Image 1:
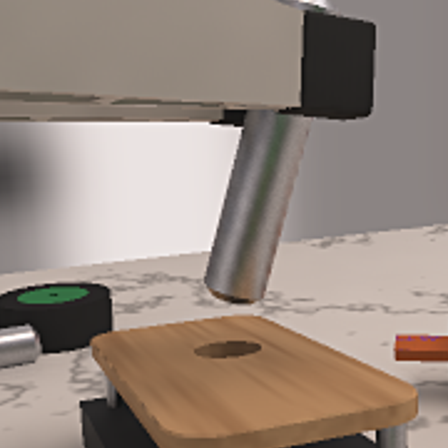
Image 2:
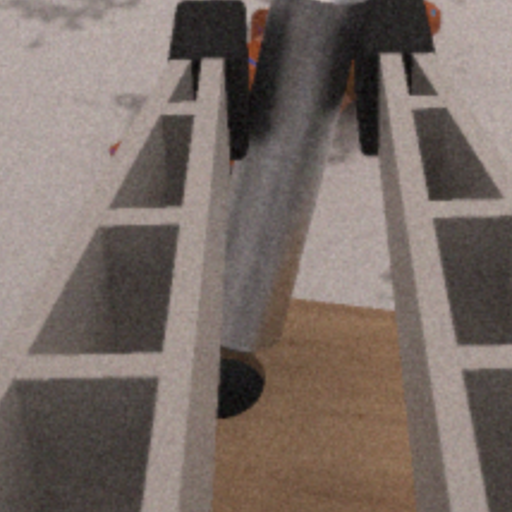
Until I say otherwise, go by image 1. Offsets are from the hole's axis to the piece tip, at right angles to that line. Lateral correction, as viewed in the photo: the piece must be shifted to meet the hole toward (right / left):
Left
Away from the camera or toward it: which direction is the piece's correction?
Away from the camera.
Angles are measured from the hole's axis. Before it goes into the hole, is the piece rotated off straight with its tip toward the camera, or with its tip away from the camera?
It's rotated with its tip away from the camera.
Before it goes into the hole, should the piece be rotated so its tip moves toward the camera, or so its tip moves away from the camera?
It should be rotated so its tip moves toward the camera.
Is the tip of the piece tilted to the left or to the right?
The tip is tilted to the left.
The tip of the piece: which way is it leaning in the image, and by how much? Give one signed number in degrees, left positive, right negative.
18.1°
